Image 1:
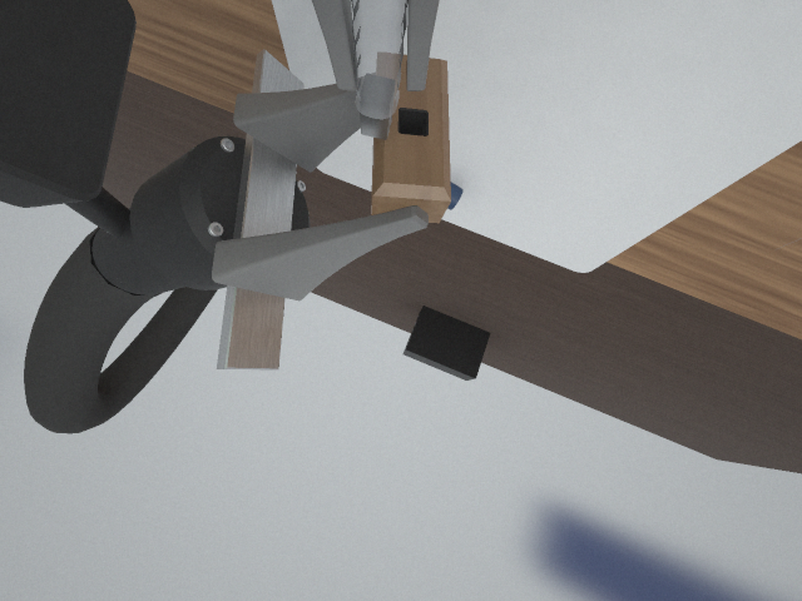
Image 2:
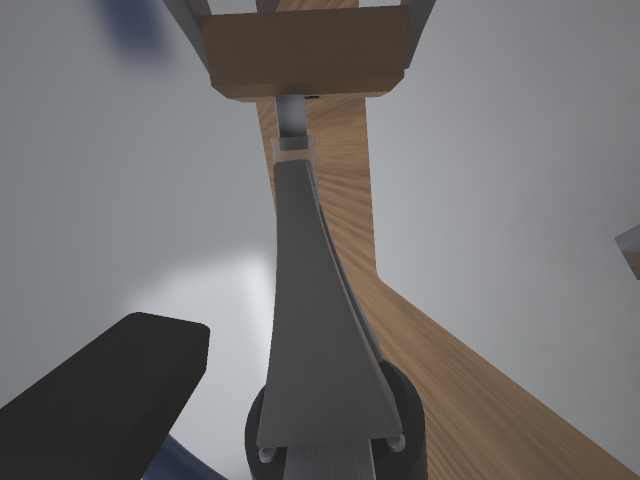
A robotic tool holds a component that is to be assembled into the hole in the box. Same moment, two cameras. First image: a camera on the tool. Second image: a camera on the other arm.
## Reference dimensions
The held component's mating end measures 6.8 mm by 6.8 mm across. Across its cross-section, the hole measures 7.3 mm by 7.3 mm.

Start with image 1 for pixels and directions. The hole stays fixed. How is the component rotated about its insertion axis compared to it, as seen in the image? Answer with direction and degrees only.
clockwise 10 degrees

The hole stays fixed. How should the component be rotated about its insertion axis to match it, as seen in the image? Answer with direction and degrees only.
counterclockwise 10 degrees

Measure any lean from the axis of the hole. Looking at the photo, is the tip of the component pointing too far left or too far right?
It's pointing too far right.

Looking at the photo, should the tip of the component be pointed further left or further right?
It should be pointed further left.

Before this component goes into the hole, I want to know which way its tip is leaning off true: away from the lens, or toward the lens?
Toward the lens

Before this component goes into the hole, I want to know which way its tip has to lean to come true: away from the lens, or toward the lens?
Away from the lens

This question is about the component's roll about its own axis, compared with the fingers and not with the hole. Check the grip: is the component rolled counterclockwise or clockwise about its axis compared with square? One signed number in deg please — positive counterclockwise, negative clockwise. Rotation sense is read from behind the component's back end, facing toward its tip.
-10

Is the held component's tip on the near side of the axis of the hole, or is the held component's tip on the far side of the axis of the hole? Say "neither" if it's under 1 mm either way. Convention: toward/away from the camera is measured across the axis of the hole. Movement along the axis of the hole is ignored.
Near side

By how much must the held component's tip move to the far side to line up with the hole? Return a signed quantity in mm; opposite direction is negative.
+4.2
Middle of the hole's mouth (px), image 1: [413, 121]
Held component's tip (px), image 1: [376, 127]
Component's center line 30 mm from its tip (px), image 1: [380, 2]
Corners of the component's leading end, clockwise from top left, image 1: [366, 113], [392, 119], [386, 141], [360, 134]
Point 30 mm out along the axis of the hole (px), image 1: [440, 3]
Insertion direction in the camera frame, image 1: [-0.14, 0.23, 0.96]
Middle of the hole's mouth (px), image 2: [304, 97]
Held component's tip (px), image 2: [288, 96]
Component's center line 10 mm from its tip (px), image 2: [293, 140]
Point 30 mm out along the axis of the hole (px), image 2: [310, 205]
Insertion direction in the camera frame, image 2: [-0.04, -0.93, -0.37]
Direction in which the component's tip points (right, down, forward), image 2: [-0.07, -0.94, -0.34]
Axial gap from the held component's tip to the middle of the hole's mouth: 0.4 mm
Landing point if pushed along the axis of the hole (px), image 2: [288, 94]
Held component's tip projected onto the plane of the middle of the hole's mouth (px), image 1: [376, 128]
